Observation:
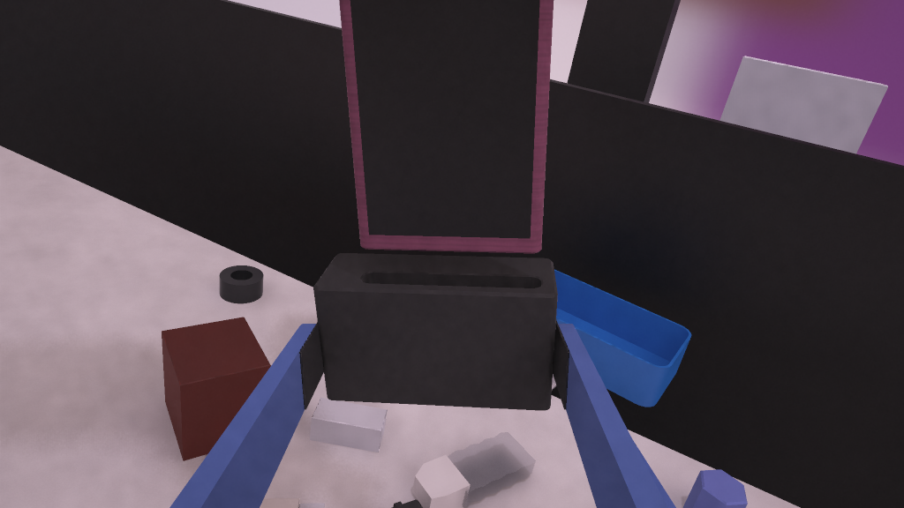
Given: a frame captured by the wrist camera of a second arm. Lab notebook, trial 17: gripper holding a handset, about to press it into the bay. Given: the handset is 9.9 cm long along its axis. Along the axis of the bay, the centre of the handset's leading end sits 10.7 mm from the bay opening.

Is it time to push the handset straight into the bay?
Yes. It's lined up and straight, so slide it straight in.
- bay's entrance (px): [450, 279]
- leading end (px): [450, 247]
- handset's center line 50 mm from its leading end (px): [446, 76]
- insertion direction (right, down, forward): [0.01, 0.92, 0.40]
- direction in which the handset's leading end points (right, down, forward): [0.01, 0.92, 0.40]
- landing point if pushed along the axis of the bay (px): [450, 279]
